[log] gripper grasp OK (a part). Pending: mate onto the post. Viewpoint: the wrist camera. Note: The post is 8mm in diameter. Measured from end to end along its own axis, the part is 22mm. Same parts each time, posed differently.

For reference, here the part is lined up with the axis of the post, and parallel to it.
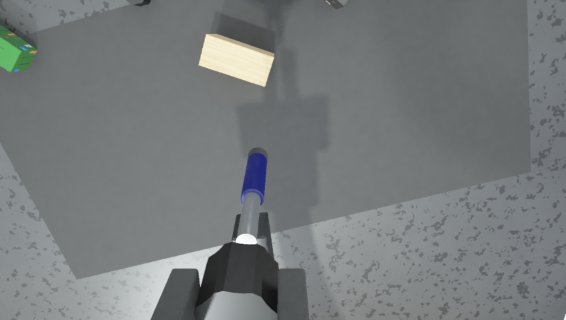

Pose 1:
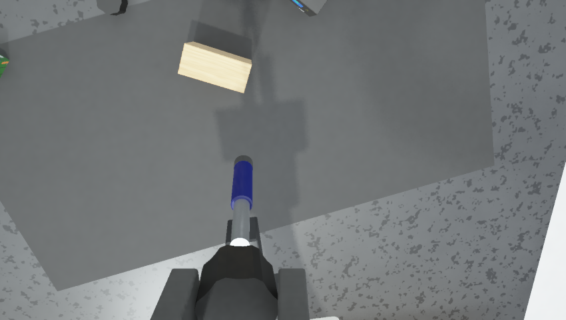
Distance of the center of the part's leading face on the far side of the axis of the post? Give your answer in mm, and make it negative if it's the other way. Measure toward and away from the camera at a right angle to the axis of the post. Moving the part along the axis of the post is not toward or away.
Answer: -6.6
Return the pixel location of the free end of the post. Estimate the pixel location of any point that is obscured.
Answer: (239, 245)

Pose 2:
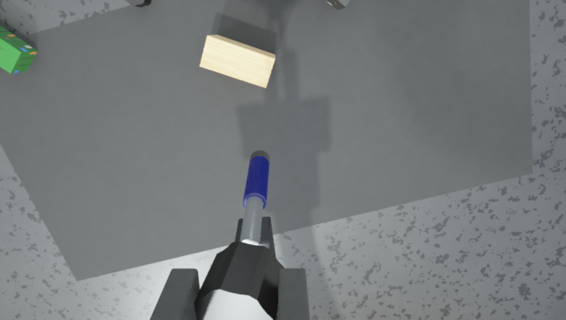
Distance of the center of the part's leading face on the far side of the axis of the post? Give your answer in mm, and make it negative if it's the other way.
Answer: -0.9
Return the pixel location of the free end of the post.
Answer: (249, 247)

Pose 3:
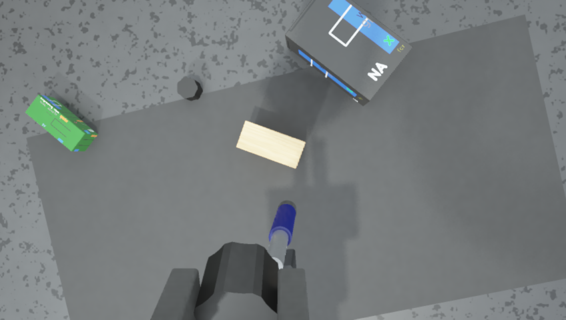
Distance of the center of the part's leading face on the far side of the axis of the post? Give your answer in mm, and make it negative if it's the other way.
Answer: -2.0
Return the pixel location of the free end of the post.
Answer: (272, 266)
